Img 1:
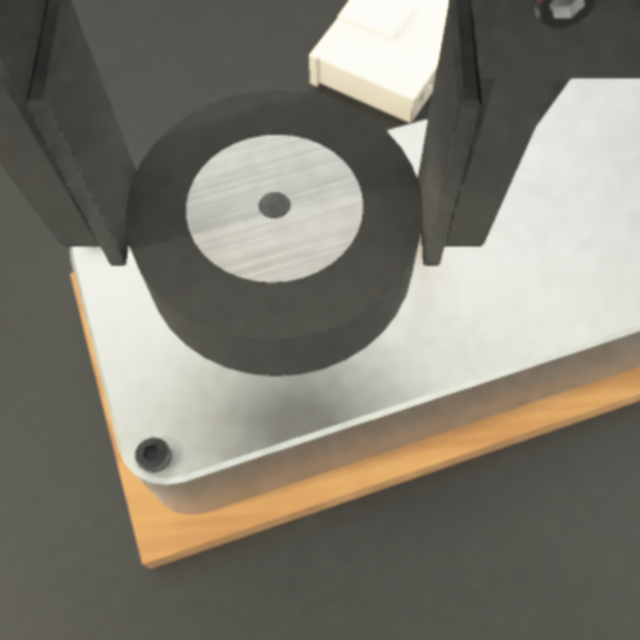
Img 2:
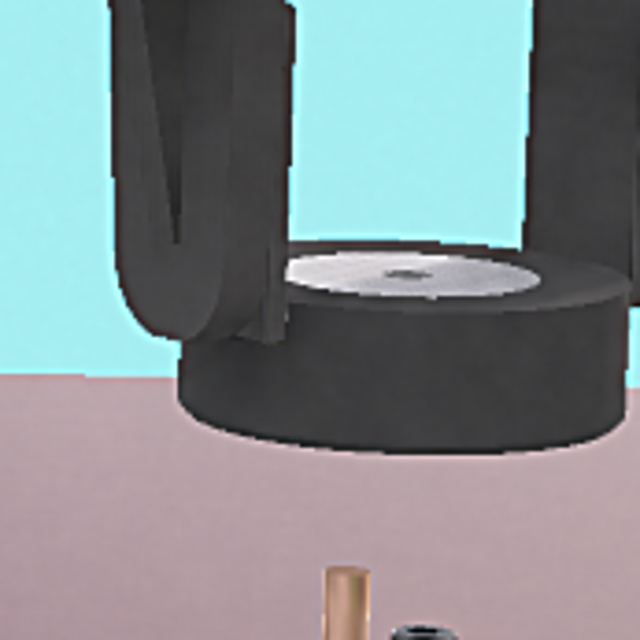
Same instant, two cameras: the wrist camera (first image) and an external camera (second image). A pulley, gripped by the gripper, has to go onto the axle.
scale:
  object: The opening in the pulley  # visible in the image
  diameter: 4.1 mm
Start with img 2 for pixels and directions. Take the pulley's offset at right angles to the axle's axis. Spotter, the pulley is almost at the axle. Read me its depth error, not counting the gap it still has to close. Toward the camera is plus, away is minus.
-33.4 mm

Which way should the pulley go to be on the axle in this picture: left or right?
left
